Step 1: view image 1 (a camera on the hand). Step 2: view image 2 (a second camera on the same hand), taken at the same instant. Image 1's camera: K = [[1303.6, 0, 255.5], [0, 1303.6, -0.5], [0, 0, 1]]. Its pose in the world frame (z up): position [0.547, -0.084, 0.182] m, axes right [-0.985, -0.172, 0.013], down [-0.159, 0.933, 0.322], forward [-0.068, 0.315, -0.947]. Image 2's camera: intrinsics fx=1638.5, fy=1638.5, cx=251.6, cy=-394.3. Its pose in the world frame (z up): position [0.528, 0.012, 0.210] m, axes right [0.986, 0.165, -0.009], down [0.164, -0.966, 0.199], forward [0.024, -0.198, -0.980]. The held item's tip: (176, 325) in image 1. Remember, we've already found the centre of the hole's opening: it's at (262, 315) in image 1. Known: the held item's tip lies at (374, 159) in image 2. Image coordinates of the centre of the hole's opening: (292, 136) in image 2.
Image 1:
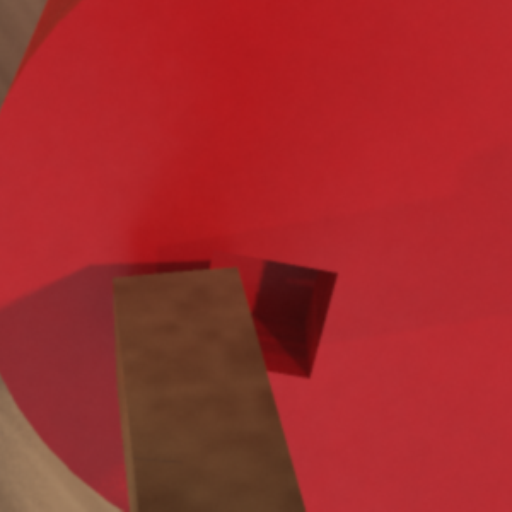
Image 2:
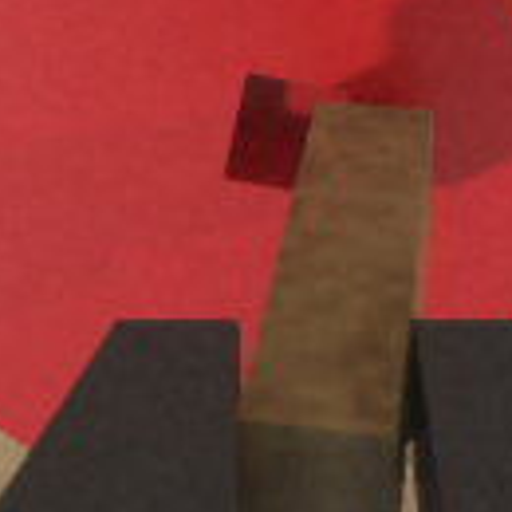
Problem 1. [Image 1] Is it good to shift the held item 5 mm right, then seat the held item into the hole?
Not yet. Tilt the held item's rear end 8.6 deg left, pivoting on its leading end. Turn it 12.1 deg clockwise, as seen from its rear end. Then make that move, and guide it straight in.
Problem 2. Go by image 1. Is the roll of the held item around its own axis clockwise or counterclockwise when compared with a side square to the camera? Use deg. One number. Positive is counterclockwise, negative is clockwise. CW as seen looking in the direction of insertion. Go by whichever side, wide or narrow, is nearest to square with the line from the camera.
-7.9
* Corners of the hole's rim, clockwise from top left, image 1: (213, 250), (338, 272), (309, 378), (189, 357)
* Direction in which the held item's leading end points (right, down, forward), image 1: [-0.16, -0.34, 0.93]
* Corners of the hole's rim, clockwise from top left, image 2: (246, 72), (362, 95), (337, 200), (222, 178)
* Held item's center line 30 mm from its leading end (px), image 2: (317, 488)
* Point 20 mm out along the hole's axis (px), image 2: (298, 332)
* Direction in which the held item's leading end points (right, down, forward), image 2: [0.16, -0.17, 0.97]
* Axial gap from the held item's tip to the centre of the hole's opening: 2 mm
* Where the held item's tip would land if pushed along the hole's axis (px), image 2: (372, 144)
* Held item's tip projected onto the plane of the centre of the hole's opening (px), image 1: (177, 308)
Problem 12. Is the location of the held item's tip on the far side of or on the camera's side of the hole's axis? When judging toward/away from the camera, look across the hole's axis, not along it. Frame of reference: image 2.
Far side
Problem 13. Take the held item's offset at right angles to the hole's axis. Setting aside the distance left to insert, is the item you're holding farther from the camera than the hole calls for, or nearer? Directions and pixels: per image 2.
Farther
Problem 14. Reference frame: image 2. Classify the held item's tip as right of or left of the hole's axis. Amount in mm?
Right, 5 mm
